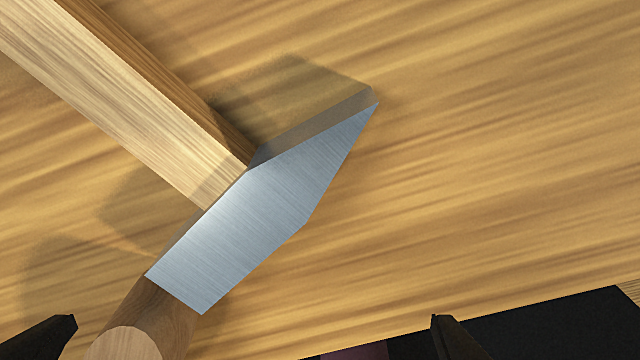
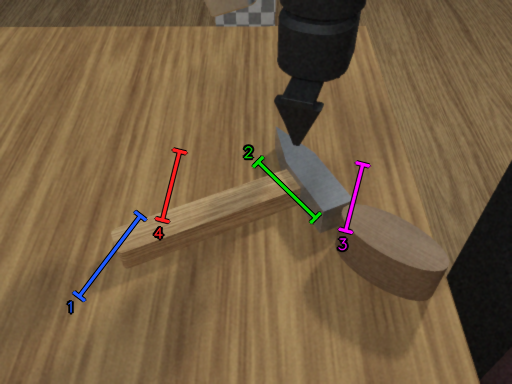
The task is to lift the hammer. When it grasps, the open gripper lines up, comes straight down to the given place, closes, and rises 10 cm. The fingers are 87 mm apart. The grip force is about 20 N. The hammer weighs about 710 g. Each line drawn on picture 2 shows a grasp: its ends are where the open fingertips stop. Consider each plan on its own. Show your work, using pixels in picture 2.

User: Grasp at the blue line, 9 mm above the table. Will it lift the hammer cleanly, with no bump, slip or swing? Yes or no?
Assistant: Open fingertips: (79, 296) and (140, 215)
Way in: clear.
The fingers overlap it by 13 mm from their tips.
They only catch its edge, so the first finger pushes it aside.
Answer: No

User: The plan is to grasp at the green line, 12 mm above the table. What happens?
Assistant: Open fingertips: (258, 161) and (315, 217)
Way in: a finger hits the hammer at (319, 204).
Answer: A finger hits the hammer on the way in.
